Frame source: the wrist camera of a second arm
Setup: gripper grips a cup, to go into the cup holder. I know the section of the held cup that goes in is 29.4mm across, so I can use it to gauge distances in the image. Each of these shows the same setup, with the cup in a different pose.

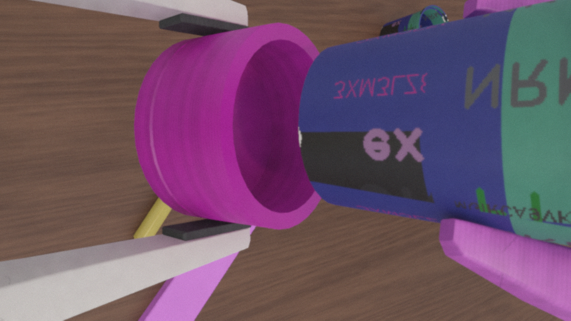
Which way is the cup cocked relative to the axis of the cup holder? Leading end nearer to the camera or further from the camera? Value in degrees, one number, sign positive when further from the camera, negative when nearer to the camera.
0
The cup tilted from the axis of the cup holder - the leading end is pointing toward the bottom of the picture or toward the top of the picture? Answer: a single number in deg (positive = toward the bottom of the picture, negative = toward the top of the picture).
0
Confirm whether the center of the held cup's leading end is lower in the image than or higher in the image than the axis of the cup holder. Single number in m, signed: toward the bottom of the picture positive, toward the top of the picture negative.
0.0000
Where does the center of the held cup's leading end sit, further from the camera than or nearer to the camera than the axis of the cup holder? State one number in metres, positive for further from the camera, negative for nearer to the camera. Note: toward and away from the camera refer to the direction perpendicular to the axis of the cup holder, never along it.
0.0000
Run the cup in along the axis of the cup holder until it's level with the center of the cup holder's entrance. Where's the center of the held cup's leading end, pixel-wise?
(288, 126)
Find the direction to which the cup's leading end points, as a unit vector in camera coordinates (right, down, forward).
[-0.78, 0.00, 0.63]

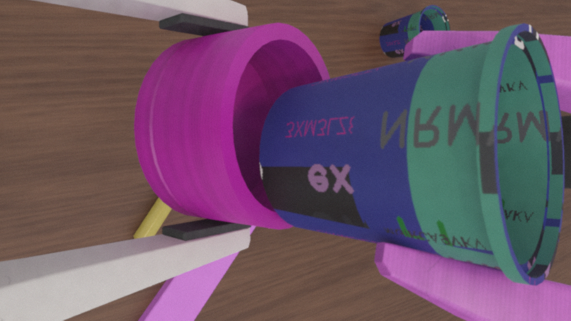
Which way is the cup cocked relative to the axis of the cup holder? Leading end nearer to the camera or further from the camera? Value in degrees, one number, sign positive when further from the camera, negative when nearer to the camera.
+6
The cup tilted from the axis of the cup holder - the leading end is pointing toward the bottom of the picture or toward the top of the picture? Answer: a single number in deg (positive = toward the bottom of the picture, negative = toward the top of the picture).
+2
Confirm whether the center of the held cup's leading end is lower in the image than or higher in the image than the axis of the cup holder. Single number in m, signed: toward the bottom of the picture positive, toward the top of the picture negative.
+0.0062
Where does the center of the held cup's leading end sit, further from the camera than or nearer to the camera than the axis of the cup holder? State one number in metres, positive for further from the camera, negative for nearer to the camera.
+0.0046
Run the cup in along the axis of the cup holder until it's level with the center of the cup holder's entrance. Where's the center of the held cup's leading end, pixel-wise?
(300, 156)
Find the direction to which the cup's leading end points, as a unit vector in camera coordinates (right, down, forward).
[-0.71, 0.04, 0.70]

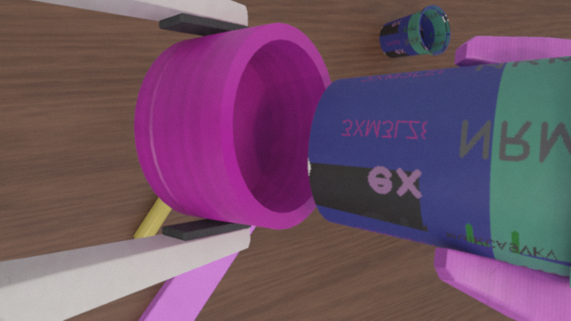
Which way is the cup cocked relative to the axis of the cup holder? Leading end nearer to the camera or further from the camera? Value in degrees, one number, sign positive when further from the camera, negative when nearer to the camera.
-3
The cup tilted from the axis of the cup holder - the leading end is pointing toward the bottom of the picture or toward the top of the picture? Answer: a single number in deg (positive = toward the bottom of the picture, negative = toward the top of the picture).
-2
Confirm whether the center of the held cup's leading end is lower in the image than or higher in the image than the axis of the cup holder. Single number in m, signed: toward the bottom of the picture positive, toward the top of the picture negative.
+0.0049
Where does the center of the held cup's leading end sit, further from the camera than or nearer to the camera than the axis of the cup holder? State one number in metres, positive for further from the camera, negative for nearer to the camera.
+0.0080
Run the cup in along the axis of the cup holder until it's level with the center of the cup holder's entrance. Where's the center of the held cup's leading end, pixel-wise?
(309, 150)
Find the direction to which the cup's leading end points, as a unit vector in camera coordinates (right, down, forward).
[-0.82, -0.05, 0.58]

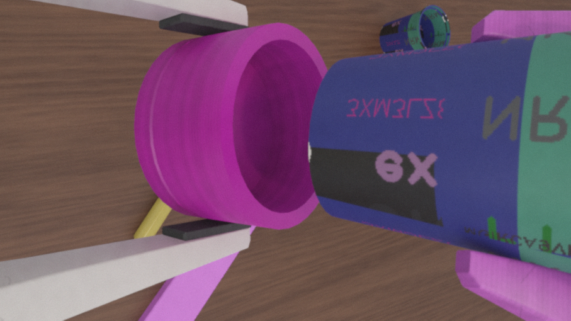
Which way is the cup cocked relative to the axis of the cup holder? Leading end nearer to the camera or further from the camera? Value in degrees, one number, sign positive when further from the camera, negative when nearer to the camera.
-2
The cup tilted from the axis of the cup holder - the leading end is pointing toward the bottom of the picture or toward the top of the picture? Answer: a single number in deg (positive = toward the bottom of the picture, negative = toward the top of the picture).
-3
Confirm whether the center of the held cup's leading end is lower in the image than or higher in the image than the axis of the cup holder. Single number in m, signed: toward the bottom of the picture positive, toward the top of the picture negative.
+0.0024
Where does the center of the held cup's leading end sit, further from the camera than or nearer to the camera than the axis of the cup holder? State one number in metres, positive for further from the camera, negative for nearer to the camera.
+0.0004
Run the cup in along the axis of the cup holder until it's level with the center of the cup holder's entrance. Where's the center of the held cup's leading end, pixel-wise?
(290, 138)
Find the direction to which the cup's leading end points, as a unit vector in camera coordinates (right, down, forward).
[-0.80, -0.06, 0.59]

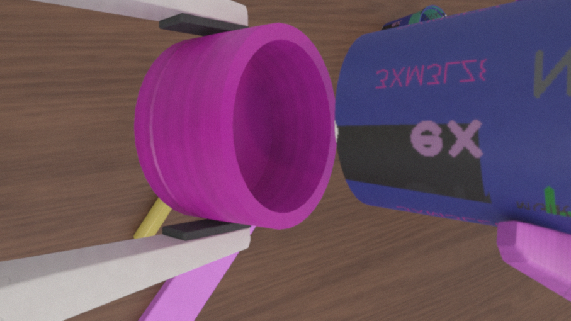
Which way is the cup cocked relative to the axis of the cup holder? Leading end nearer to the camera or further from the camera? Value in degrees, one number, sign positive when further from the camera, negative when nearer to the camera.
0
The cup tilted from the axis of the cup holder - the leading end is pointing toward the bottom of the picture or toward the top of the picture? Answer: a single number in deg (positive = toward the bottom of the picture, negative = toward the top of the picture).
0
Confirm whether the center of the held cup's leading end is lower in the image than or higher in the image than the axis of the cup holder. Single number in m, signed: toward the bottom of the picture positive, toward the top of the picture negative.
-0.0009
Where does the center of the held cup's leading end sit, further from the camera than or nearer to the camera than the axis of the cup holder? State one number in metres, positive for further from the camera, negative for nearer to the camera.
-0.0021
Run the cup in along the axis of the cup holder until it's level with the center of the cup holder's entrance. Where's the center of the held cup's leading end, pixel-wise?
(282, 122)
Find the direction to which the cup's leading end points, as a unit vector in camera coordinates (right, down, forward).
[-0.78, 0.00, 0.63]

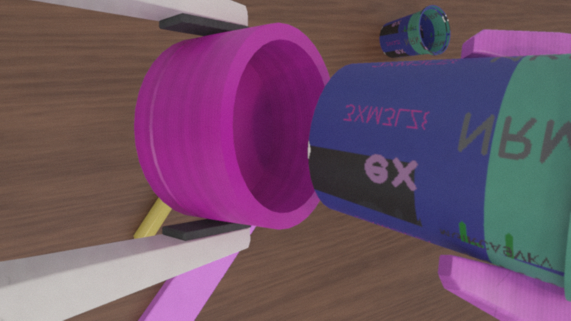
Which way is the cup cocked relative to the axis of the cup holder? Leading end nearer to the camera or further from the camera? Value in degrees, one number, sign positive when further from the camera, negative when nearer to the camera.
+3
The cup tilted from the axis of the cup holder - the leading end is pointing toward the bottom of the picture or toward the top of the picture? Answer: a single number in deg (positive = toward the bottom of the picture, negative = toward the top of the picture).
-7
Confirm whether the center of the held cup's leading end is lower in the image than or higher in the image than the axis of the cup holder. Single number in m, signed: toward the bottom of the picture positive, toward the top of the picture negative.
+0.0024
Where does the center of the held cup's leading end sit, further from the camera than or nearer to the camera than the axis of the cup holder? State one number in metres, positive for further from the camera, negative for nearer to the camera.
+0.0068
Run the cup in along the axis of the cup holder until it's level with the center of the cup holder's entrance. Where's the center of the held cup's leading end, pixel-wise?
(306, 137)
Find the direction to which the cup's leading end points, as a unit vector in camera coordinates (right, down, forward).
[-0.75, -0.13, 0.65]

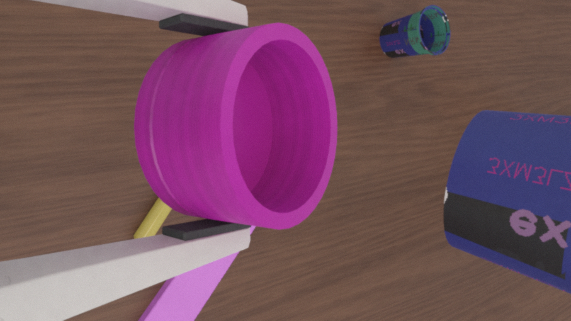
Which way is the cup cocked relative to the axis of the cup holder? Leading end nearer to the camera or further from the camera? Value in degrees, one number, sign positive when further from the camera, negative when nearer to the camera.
+4
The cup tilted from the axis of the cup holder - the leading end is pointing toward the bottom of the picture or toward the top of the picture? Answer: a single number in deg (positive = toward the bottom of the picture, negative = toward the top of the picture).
-10
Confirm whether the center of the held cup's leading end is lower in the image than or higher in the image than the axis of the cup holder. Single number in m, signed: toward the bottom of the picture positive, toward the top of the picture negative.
+0.0100
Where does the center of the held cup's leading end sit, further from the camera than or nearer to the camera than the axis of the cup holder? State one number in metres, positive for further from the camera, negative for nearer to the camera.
+0.0274
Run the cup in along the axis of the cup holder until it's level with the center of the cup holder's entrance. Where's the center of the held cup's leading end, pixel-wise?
(349, 172)
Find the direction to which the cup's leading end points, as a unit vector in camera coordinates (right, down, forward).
[-0.72, -0.18, 0.67]

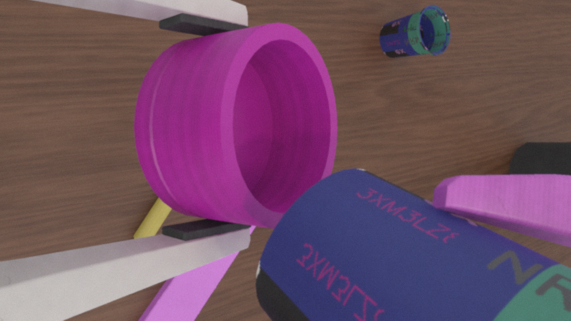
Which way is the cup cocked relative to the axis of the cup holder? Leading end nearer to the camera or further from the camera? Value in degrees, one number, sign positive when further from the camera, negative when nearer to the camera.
+10
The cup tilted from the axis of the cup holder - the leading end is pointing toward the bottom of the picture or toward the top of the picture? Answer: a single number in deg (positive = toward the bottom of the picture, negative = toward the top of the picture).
-24
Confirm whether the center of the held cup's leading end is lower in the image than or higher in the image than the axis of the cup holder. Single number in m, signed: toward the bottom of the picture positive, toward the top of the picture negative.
+0.0216
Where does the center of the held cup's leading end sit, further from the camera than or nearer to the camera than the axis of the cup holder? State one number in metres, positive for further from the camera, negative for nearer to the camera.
-0.0064
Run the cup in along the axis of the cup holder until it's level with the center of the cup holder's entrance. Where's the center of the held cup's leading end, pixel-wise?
(262, 236)
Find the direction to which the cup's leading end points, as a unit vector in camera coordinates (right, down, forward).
[-0.58, -0.39, 0.71]
